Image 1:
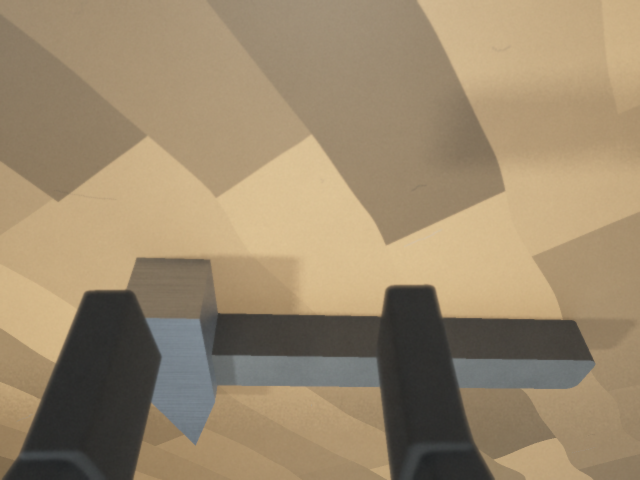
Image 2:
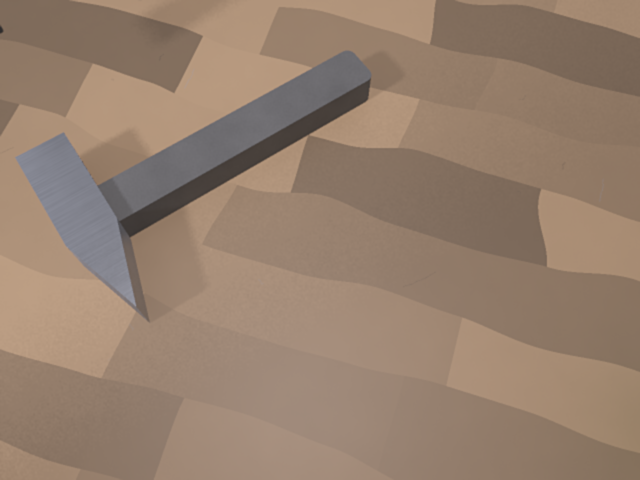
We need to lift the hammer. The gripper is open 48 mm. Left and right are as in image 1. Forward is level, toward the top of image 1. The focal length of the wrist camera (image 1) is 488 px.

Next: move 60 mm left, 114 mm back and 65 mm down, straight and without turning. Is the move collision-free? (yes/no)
no
